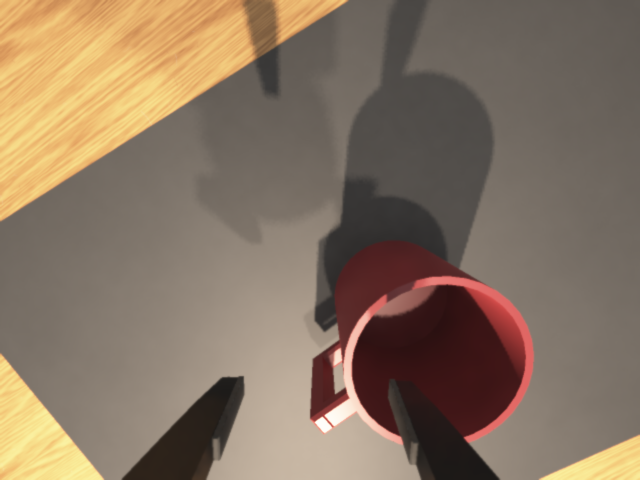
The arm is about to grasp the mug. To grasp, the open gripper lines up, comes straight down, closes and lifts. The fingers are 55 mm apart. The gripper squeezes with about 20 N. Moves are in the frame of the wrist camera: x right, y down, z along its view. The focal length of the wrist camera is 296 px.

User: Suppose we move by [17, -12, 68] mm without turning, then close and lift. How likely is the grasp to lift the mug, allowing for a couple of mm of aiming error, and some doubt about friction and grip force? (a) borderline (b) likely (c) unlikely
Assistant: b
